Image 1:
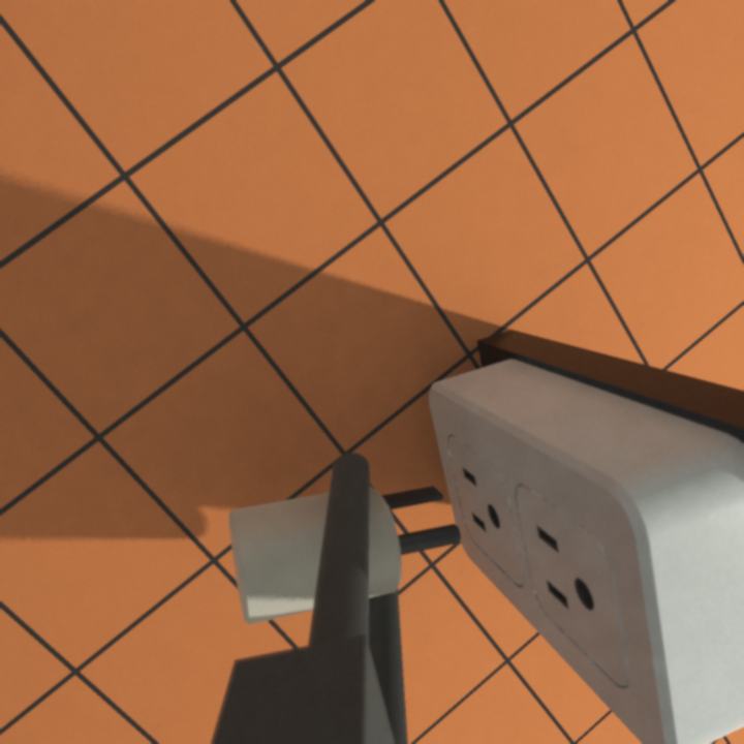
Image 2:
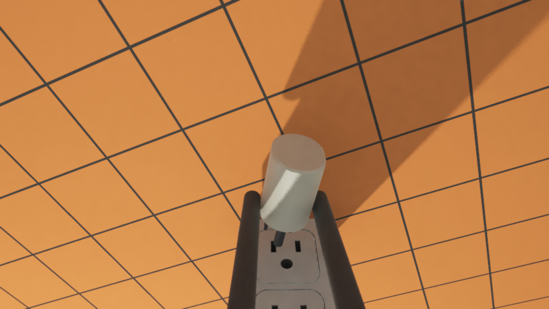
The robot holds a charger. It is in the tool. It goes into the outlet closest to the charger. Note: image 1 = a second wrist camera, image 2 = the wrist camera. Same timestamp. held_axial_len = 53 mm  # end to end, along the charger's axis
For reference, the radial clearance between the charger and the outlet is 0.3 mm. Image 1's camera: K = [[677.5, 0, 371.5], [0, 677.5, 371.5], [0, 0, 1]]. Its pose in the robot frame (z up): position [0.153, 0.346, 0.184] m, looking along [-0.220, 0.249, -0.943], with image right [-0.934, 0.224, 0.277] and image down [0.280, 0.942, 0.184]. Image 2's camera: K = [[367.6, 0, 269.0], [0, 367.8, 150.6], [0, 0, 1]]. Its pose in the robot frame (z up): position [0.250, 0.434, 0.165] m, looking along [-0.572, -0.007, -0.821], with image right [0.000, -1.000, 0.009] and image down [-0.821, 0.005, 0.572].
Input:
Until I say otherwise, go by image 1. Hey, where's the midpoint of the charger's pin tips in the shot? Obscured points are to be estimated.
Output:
(448,523)
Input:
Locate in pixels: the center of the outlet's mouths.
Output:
(483,507)
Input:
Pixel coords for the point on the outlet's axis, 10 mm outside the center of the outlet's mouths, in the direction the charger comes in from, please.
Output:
(445,520)
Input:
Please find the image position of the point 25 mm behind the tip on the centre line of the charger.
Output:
(352,542)
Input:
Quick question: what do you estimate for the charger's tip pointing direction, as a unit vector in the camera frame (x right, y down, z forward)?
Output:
[0.96, -0.13, 0.26]
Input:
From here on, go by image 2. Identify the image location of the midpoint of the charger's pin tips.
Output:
(277,234)
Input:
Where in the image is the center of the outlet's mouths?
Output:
(286,254)
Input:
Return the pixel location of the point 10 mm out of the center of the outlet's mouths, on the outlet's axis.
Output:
(286,240)
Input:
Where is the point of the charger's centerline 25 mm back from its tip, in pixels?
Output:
(286,198)
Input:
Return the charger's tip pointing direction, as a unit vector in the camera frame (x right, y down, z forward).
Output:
[-0.16, 0.81, 0.57]
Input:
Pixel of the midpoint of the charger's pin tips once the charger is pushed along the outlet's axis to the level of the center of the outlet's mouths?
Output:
(277,245)
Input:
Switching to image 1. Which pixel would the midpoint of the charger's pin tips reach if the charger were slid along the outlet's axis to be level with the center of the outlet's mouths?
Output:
(475,513)
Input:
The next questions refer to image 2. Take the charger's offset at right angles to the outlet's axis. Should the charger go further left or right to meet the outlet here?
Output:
right
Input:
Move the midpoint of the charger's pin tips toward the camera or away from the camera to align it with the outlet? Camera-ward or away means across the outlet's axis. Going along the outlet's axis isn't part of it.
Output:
Toward
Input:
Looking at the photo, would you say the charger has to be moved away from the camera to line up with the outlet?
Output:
No
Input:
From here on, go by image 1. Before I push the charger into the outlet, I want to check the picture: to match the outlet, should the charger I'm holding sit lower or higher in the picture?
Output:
higher
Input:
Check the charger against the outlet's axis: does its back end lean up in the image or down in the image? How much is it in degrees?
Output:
8° up
